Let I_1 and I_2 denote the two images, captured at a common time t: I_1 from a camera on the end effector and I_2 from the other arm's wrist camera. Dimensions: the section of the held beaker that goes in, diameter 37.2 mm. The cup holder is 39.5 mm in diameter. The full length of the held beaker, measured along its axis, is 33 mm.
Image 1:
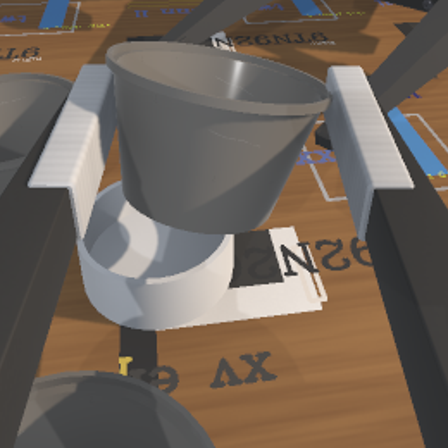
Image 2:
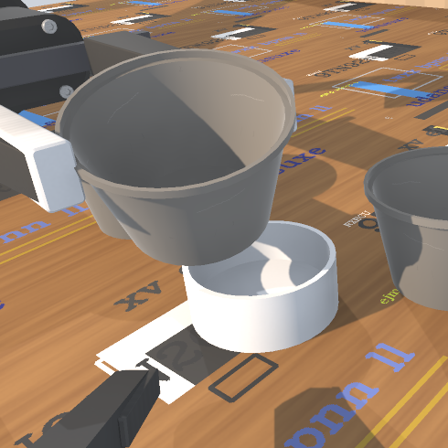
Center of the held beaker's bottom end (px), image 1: (197, 195)
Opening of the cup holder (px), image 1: (156, 221)
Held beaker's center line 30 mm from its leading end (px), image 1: (219, 79)
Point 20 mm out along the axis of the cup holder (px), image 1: (151, 162)
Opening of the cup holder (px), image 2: (259, 255)
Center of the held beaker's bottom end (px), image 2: (200, 212)
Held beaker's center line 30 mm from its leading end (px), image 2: (180, 120)
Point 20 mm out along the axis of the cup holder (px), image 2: (252, 191)
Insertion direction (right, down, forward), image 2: [0.04, 0.88, 0.47]
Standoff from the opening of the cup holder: 15.8 mm
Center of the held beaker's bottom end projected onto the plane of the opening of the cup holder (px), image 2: (208, 262)
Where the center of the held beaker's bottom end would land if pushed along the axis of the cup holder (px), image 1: (198, 241)

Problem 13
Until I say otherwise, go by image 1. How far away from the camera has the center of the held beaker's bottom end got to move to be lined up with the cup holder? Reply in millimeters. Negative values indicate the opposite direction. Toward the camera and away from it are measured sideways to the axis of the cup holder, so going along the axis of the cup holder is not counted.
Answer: 8.7

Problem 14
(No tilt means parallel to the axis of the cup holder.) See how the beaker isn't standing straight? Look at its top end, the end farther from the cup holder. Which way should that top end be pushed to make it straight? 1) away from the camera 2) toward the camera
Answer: 2

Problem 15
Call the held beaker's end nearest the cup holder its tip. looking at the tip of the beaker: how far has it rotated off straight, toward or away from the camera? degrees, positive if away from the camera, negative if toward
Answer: -14.5°

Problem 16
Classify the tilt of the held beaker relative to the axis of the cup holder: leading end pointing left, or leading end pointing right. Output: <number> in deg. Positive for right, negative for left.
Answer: -12.0

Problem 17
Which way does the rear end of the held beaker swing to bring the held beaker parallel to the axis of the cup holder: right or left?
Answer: Left
